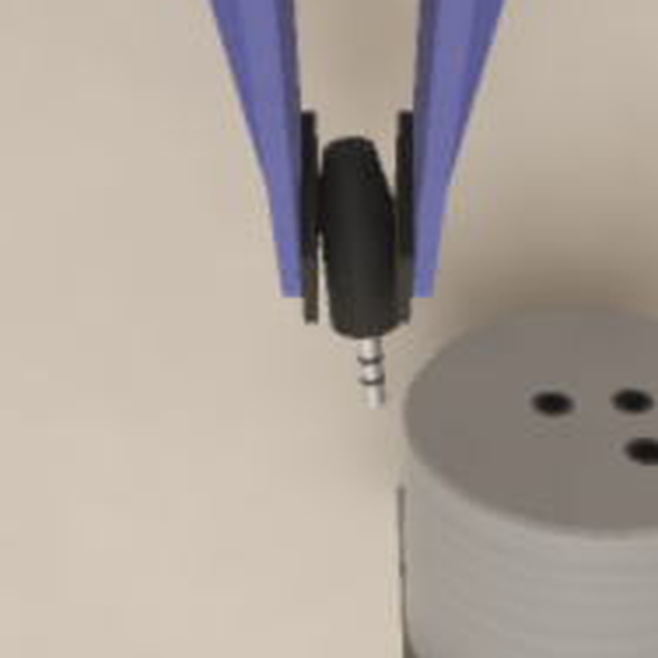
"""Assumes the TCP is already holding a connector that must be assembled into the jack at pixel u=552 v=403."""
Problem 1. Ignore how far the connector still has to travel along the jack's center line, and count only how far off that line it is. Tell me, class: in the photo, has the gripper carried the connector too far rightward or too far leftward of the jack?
It has carried it too far leftward.
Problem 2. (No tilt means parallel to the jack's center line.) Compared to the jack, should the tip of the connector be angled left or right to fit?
Left.
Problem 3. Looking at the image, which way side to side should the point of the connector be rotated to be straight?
Left
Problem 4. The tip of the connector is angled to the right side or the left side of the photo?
It is angled to the right side.
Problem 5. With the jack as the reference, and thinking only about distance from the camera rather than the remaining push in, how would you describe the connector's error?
Closer to the camera than the target
